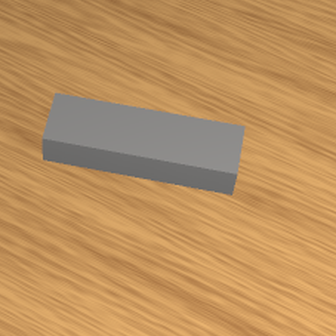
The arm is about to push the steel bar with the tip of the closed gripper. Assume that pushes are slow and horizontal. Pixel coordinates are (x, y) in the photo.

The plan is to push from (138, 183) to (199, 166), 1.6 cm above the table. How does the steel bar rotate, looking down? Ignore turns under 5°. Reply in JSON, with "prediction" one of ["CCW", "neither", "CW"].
{"prediction": "CCW"}

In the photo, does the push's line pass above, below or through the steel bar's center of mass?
Below it

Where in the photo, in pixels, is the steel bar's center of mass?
(142, 143)

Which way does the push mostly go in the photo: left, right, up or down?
right
